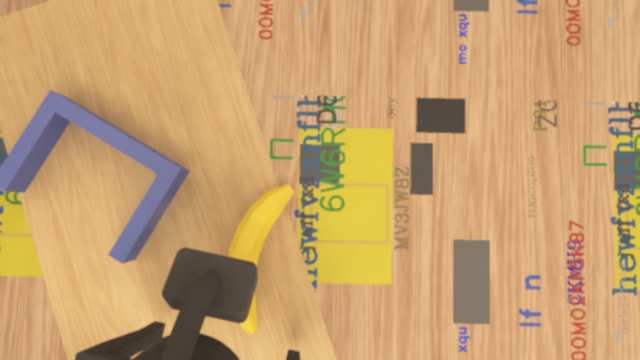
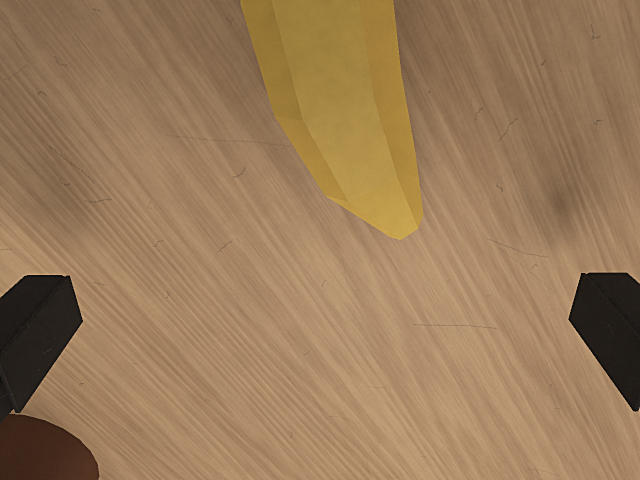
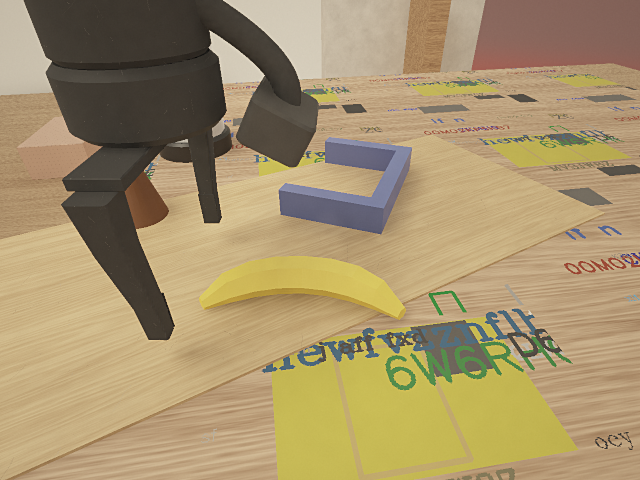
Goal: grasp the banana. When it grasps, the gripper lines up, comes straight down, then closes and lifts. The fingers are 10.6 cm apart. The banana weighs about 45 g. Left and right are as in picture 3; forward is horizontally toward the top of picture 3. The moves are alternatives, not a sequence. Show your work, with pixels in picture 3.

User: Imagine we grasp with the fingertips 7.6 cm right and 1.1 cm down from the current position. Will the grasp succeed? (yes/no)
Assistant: Open fingertips: (298, 338) and (307, 234)
Their height above the table: 0.9 cm
Way in: clear.
The fingers overlap it by 1.4 cm from their tips.
Width at the pads: 2.7 cm
Once gripped, the pads press on it about 5° from head-on.
Weight: about 45 g
Center of mass: (302, 281), 0.6 cm horizontally from the middle of where it's gripped
The pads can hold that.
Answer: yes

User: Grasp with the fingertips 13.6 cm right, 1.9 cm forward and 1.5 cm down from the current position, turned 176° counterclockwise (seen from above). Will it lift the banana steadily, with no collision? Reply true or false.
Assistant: Open fingertips: (388, 316) and (383, 224)
Their height above the table: 0.5 cm
Way in: a finger hits the U-shaped part at (386, 203).
Answer: false

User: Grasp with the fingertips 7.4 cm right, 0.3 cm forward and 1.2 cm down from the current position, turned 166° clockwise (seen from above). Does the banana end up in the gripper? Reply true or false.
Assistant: Open fingertips: (289, 234) and (316, 333)
Their height above the table: 0.8 cm
Way in: clear.
The fingers overlap it by 1.5 cm from their tips.
Width at the pads: 3.0 cm
Once gripped, the pads press on it about 5° from head-on.
Weight: about 45 g
Center of mass: (302, 281), 0.6 cm horizontally from the middle of where it's gripped
The pads can hold that.
Answer: true

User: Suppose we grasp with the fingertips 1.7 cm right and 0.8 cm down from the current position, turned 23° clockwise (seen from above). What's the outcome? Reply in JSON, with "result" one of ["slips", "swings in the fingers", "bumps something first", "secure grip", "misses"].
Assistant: Open fingertips: (164, 329) and (259, 234)
Their height above the table: 1.2 cm
Way in: clear.
The fingers overlap it by 0.5 cm from their tips.
They meet a corner or a slope.
That's too steep for friction to hold.
Answer: {"result": "slips"}

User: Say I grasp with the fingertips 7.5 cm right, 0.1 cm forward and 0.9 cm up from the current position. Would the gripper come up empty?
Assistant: Open fingertips: (294, 312) and (305, 211)
Their height above the table: 2.9 cm
Way in: clear.
Between the pads: nothing. They close 0.6 cm short of it.
Answer: Yes.

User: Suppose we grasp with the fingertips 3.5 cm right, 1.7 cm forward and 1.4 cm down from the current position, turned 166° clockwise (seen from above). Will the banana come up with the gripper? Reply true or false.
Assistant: Open fingertips: (245, 226) and (256, 318)
Their height above the table: 0.6 cm
Way in: clear.
The fingers overlap it by 1.6 cm from their tips.
Width at the pads: 2.5 cm
Once gripped, the pads press on it about 10° from head-on.
Weight: about 45 g
Center of mass: (302, 281), 3.5 cm horizontally from the middle of where it's gripped
The pads can hold that.
Answer: true

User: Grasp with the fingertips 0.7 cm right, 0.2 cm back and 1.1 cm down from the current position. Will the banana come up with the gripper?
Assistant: Open fingertips: (179, 341) and (221, 236)
Their height above the table: 0.9 cm
Way in: clear.
The fingers overlap it by 0.2 cm from their tips.
They meet a corner or a slope.
That's too steep for friction to hold.
Answer: No

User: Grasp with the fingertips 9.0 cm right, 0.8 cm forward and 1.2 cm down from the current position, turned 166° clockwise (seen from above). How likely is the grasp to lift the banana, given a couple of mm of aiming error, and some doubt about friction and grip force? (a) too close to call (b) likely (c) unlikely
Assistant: Open fingertips: (309, 230) and (343, 326)
Their height above the table: 0.8 cm
Way in: clear.
The fingers overlap it by 1.5 cm from their tips.
Width at the pads: 3.0 cm
Once gripped, the pads press on it about 10° from head-on.
Weight: about 45 g
Center of mass: (302, 281), 1.8 cm horizontally from the middle of where it's gripped
The pads can hold that.
Answer: b
